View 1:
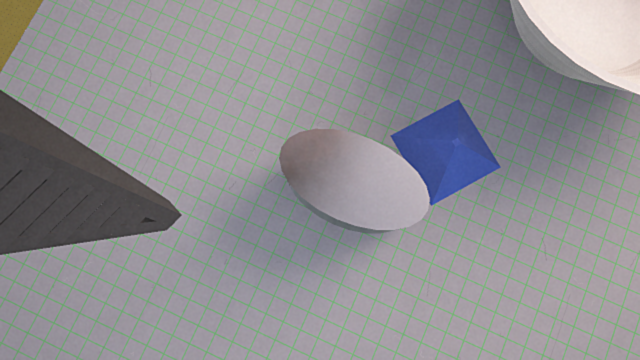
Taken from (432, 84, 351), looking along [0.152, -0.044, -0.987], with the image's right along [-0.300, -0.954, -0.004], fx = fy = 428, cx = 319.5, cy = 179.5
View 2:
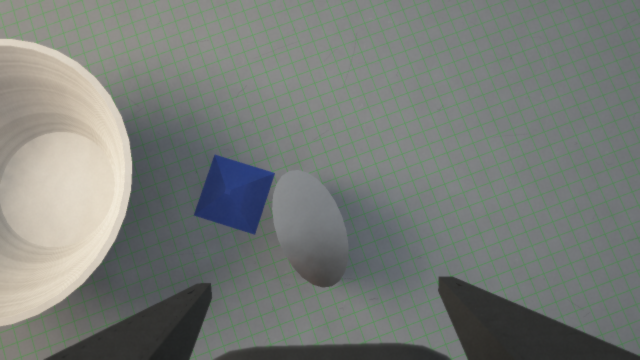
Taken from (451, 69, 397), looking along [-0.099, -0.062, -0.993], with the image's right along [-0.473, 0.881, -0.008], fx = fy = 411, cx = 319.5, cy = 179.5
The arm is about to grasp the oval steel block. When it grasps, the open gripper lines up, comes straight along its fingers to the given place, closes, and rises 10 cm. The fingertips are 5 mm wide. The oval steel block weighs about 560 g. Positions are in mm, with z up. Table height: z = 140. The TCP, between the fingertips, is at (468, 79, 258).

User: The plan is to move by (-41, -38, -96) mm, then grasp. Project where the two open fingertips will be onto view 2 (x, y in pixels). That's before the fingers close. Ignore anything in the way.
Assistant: (235, 169) and (364, 166)

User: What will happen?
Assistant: It slips out of the fingers as they lift.
